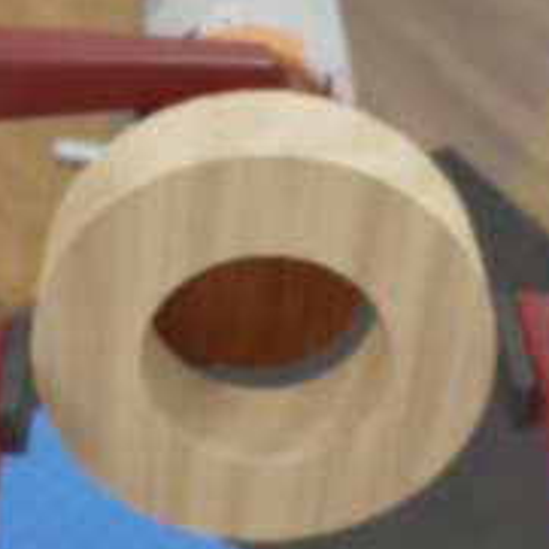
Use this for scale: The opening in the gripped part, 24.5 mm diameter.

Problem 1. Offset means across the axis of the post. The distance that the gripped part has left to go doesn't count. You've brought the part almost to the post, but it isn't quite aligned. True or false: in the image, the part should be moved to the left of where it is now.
True
